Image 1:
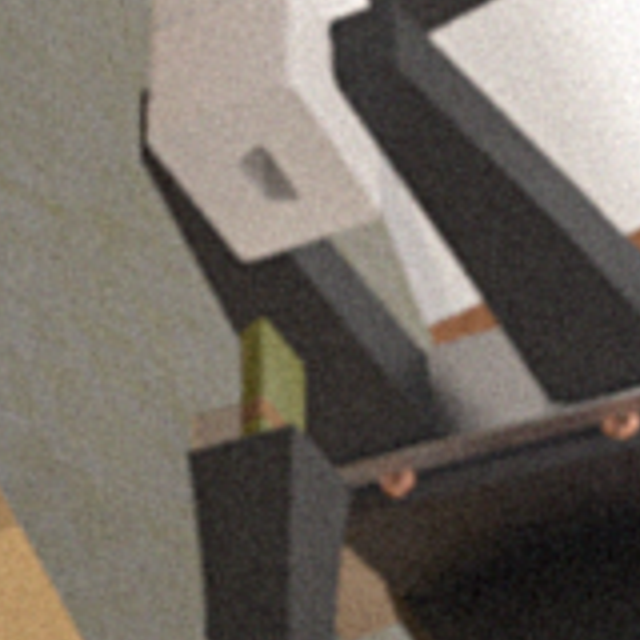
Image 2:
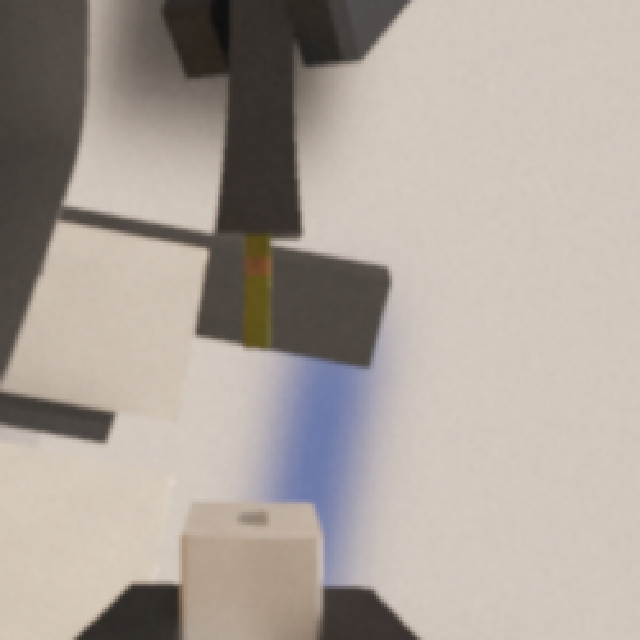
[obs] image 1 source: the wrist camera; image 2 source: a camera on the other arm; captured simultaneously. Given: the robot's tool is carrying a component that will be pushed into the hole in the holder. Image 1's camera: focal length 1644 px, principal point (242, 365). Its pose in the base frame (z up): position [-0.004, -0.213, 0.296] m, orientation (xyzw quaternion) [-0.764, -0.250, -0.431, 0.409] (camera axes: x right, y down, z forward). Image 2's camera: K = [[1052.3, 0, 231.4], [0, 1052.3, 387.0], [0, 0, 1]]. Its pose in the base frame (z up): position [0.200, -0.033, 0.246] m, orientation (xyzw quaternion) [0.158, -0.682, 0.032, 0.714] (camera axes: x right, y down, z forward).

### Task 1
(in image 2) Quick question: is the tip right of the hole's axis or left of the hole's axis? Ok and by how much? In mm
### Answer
0 mm
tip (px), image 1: (268, 345)
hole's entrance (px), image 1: (266, 177)
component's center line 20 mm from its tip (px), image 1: (270, 521)
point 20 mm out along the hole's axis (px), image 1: (267, 327)
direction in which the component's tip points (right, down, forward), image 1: [0.00, -0.81, 0.58]
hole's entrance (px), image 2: (252, 518)
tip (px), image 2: (256, 348)
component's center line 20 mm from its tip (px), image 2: (259, 193)
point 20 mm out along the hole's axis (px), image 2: (254, 366)
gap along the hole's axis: 22 mm
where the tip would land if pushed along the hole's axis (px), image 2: (253, 518)
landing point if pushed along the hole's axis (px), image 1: (268, 177)
